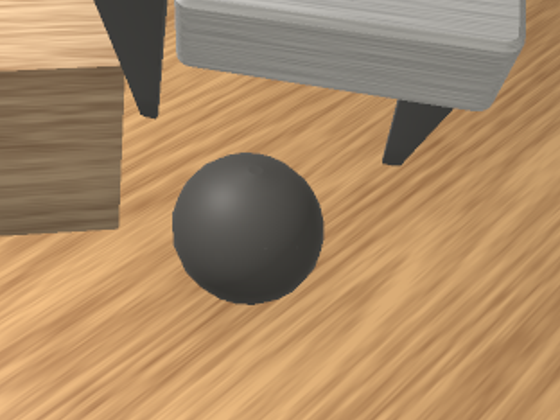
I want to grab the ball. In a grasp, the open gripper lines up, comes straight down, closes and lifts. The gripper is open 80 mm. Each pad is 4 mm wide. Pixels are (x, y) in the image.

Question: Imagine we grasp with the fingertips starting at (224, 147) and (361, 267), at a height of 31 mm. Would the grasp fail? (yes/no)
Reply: yes
